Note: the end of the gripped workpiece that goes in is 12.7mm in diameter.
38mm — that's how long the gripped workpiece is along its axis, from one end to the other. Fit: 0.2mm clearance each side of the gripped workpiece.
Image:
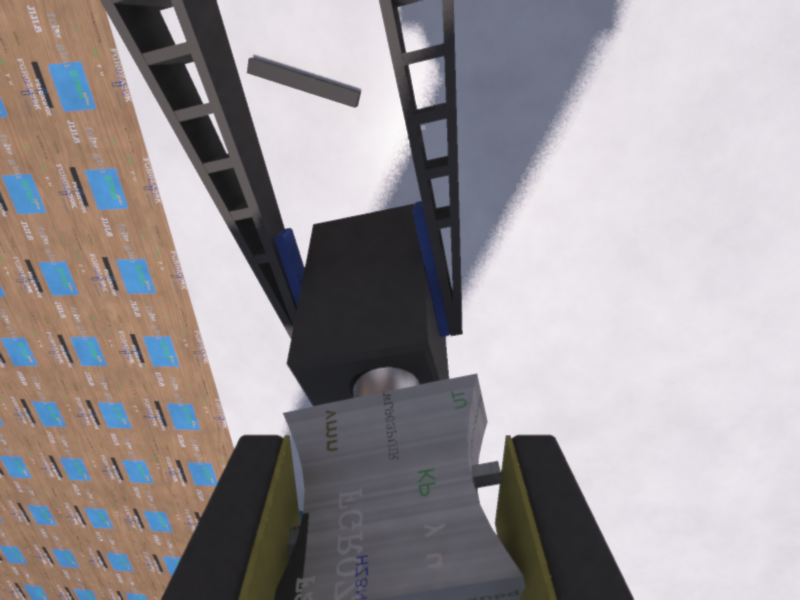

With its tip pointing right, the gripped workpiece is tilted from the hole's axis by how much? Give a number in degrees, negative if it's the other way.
-4.1
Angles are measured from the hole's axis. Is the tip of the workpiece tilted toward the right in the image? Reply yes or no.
no
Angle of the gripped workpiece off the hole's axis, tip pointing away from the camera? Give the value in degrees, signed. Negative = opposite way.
+0.4
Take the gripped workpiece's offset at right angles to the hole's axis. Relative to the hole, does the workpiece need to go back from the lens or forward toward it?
Back from the lens, 5 mm.
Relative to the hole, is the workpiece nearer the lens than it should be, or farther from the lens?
Nearer
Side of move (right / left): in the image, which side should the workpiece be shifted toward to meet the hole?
Left
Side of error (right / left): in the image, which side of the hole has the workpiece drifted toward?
Right
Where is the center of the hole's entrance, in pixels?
(381, 388)
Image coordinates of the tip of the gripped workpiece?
(386, 387)
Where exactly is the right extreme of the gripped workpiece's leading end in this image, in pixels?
(418, 386)
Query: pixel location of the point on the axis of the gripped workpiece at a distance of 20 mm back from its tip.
(393, 487)
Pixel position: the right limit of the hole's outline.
(413, 389)
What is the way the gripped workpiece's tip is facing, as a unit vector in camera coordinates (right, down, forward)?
[-0.07, -0.70, 0.71]
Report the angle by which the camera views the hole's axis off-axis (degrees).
54.0
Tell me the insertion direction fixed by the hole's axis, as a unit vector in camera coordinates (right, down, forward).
[0.00, -0.71, 0.70]
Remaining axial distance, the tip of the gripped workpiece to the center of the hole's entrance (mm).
4 mm
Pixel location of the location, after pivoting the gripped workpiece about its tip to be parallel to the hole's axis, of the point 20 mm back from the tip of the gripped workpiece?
(384, 488)
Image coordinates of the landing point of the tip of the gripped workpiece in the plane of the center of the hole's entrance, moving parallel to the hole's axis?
(386, 371)
